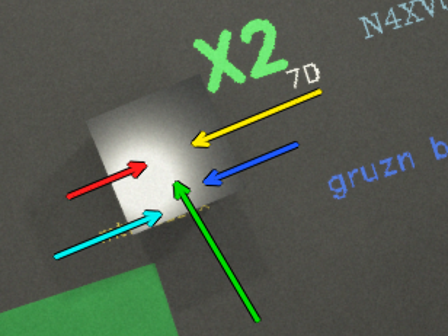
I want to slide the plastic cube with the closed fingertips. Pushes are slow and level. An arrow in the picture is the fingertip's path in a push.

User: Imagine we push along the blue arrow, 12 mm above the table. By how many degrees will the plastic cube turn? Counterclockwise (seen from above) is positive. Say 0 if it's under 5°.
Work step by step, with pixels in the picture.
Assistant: The push goes from (296, 144) to (206, 181).
In the picture, it goes mostly left.
The center of mass is at (163, 157).
The push's line passes below the center of mass.
Pushing left, below the center of mass, turns it clockwise.
Answer: -30
